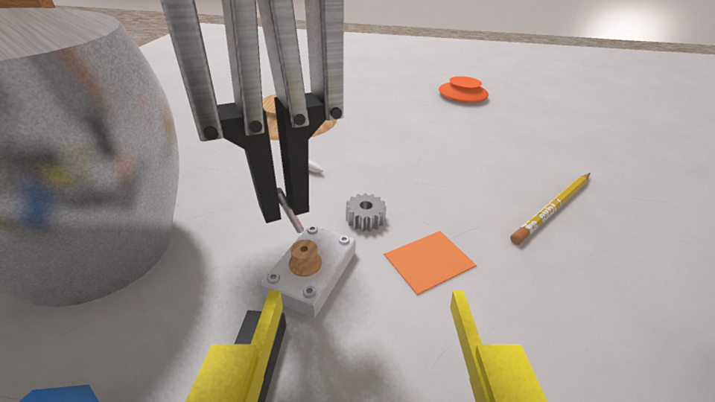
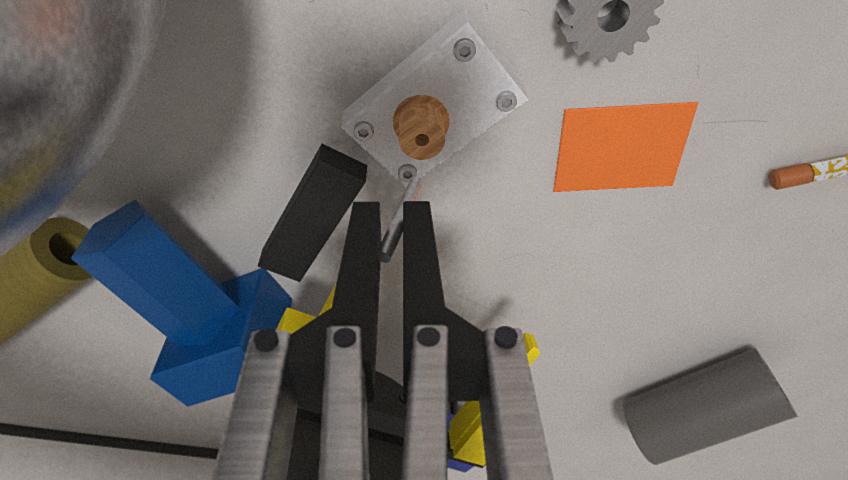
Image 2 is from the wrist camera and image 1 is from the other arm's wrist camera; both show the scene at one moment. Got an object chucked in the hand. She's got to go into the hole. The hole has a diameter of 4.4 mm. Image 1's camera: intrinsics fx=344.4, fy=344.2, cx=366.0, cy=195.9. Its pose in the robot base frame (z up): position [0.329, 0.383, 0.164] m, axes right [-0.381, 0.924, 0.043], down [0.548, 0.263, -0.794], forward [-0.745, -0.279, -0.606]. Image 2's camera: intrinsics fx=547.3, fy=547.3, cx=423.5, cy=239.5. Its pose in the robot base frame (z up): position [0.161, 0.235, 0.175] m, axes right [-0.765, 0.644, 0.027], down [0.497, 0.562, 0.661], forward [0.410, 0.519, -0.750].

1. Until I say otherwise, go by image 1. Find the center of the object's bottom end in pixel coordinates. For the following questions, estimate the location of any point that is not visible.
[300, 229]
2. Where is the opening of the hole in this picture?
[304, 248]
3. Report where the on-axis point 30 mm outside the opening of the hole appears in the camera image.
[300, 206]
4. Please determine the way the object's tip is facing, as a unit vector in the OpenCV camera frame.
[0.18, 0.64, 0.75]
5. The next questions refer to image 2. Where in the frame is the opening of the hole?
[422, 140]
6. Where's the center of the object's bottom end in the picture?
[416, 183]
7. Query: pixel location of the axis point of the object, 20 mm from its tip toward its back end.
[395, 229]
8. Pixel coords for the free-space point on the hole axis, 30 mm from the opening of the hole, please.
[424, 197]
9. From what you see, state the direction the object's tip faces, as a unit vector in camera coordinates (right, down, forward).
[0.27, -0.69, 0.67]
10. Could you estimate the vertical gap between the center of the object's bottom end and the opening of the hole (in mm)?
18
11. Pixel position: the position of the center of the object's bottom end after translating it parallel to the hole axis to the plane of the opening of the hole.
[415, 150]
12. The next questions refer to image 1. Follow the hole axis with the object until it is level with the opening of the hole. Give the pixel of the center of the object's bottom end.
[302, 254]
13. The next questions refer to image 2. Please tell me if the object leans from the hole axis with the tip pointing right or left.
Right
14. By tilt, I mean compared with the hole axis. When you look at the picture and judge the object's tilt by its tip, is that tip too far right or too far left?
The tip is too far right.
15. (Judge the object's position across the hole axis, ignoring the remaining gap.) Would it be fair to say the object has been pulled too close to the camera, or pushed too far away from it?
pushed
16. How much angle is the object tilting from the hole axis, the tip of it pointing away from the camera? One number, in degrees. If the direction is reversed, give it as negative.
-4.2
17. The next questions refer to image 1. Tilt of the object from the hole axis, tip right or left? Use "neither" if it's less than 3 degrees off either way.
Right
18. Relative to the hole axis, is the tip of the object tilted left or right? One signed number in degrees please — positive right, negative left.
15.3
